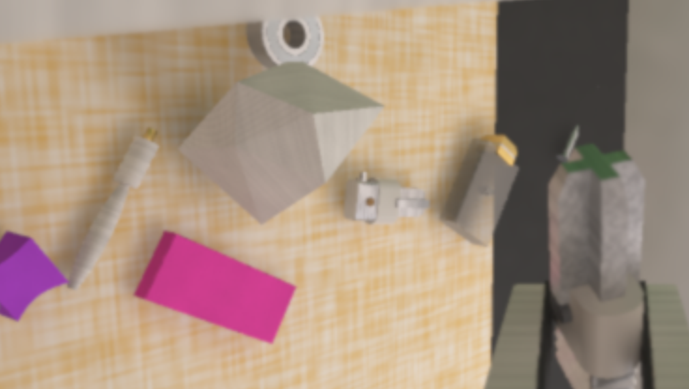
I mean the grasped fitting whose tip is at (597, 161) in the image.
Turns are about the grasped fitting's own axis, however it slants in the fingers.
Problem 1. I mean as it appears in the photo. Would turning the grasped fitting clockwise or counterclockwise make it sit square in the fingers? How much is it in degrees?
clockwise, 23°

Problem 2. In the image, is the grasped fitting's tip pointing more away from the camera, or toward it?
toward
